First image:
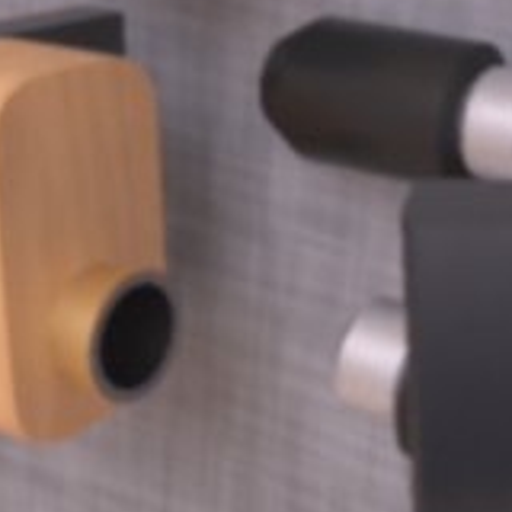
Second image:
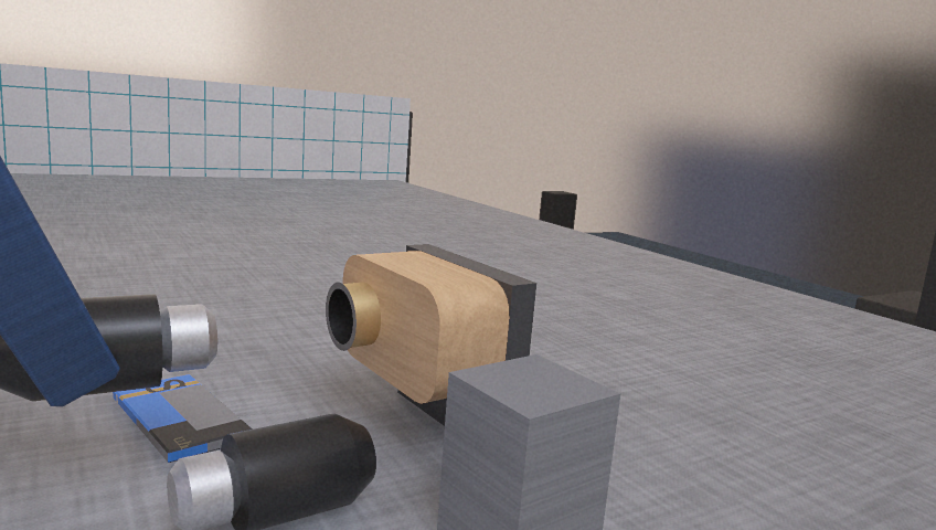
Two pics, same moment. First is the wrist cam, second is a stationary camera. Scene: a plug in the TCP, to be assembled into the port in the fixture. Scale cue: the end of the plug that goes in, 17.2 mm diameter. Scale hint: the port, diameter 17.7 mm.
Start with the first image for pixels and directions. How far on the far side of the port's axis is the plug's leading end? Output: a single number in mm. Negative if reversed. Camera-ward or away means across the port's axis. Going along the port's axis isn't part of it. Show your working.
The first image: tip at (355, 347), port at (137, 336)
The second image: tip at (213, 335), port at (340, 316)
Let g be the gap along the axis, d the offset away from the first image's camera, and s the offset downward in the first image
s ≈ -6.5 mm
In the first image it looks 29.2 mm out along the axis: 0.79 g + 0.61 d + 0.01 s = 29.2
In the second image it looks 0.9 mm across the axis (down is positive): 0.67 d - 0.74 s = 0.9
Solving: g = 41.6 mm, d = -5.8 mm
Answer: -5.8
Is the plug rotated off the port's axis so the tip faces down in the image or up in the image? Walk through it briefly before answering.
Tip at (355, 347)
10 mm back along its center line: (415, 369)
If it were straight, that would be at (416, 362)
The difference has a component of 6.6 px down in the image
At about 7.12 px/mm, that's 6.6 / 7.12 = 0.9 mm
Its back end leans asin(0.9 / 10) = 5° that way, so its tip points up in the image
Answer: Up
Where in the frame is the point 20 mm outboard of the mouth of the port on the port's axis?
(241, 363)
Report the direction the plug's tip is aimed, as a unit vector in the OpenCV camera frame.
[-0.90, -0.28, 0.33]
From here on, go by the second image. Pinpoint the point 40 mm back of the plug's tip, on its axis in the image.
(38, 350)
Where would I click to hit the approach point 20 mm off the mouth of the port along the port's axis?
(279, 323)
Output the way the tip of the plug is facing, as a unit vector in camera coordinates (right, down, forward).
[0.86, -0.03, 0.50]
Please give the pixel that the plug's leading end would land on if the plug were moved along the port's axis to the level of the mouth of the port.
(353, 317)
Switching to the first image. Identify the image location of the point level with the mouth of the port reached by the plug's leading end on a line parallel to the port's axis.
(125, 290)
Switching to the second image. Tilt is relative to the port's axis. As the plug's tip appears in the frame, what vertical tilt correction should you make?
Tip tilted up
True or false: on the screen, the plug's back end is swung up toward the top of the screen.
True
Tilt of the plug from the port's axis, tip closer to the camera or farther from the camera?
Closer
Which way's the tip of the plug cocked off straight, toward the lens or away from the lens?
Toward
